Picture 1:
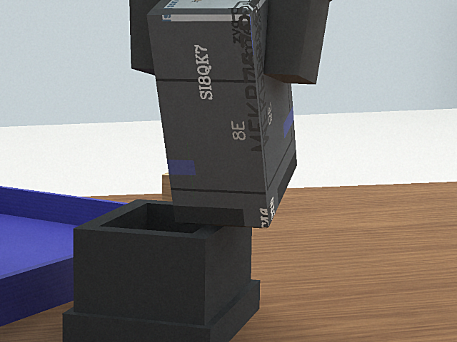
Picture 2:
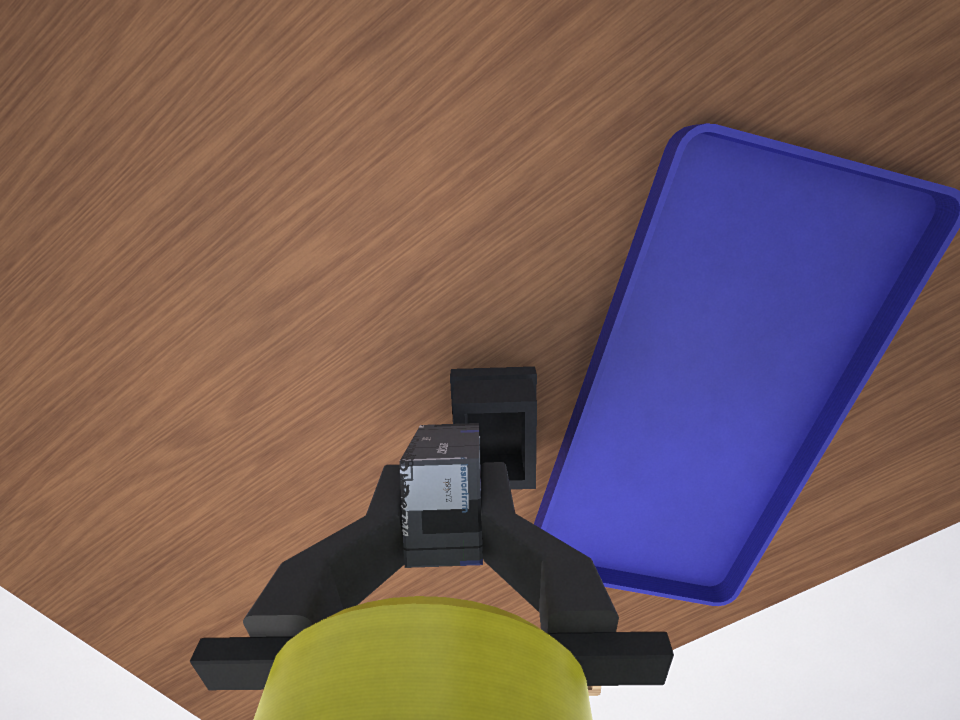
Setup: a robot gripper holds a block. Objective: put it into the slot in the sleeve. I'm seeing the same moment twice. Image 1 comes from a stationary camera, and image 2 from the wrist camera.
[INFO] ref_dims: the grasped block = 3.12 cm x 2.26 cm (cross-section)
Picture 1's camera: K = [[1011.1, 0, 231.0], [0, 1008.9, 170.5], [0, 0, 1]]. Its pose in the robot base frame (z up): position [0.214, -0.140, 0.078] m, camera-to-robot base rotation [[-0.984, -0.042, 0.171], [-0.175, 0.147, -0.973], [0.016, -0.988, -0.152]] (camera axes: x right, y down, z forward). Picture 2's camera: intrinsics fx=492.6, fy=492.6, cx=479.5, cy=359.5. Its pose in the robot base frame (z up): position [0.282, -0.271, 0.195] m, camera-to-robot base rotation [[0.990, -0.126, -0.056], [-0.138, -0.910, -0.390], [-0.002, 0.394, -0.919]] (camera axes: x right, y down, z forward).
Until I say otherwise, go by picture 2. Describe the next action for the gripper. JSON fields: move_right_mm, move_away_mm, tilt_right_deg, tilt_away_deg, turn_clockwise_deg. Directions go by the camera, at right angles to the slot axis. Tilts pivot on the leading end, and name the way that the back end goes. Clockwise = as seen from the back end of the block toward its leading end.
{"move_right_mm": 17.4, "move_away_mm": -3.3, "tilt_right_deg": 0, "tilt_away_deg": 19, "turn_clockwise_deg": 0}
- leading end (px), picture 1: (239, 195)
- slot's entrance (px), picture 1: (168, 217)
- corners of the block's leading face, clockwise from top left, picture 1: (215, 167), (293, 170), (266, 228), (180, 223)
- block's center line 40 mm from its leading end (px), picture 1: (223, 41)
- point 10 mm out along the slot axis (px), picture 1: (168, 177)
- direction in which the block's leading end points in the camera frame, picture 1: [0.09, 0.89, 0.45]
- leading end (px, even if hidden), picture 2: (451, 463)
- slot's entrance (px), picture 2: (495, 448)
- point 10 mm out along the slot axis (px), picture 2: (496, 462)
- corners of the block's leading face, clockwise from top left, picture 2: (423, 426), (476, 424), (479, 498), (426, 500)
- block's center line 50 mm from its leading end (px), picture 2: (442, 511)
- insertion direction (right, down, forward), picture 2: [0.00, -0.39, 0.92]
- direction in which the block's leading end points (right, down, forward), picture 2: [-0.01, -0.07, 1.00]
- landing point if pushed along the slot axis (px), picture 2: (452, 454)
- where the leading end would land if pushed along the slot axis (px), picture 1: (238, 220)
